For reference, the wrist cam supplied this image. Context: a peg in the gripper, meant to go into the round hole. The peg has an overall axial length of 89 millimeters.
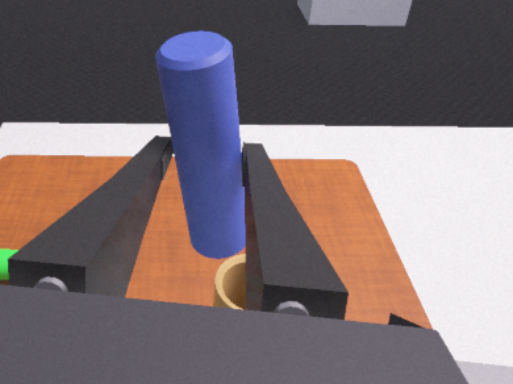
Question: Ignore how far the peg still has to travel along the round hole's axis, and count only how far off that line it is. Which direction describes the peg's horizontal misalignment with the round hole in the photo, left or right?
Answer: Left

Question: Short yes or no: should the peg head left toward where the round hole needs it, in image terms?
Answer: No

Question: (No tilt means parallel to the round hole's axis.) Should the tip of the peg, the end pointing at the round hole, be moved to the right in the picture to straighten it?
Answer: No

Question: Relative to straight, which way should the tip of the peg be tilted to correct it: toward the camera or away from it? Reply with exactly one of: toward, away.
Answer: toward
